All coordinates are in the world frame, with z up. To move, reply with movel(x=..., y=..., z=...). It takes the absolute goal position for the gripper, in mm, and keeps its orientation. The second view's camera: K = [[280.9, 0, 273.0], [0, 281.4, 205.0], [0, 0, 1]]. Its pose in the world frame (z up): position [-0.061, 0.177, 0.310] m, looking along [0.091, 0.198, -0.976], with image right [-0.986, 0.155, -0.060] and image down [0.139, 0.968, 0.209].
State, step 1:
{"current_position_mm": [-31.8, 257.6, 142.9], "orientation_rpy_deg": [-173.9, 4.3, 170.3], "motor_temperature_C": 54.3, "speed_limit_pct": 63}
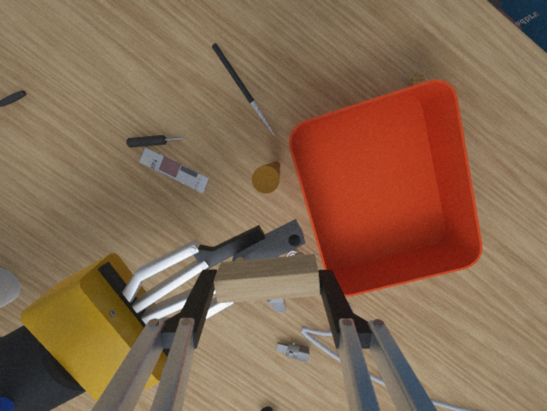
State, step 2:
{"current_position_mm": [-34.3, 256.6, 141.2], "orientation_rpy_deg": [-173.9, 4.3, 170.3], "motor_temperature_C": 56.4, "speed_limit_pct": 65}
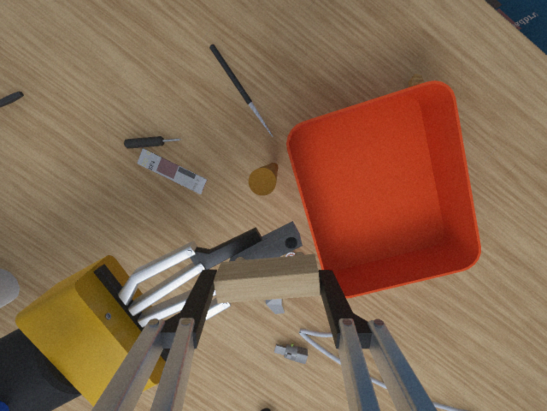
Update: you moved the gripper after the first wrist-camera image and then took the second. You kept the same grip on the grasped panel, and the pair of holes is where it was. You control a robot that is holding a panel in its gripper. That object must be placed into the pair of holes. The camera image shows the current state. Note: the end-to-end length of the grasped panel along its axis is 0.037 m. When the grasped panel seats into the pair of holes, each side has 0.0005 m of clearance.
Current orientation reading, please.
[-173.9, 4.3, 170.3]
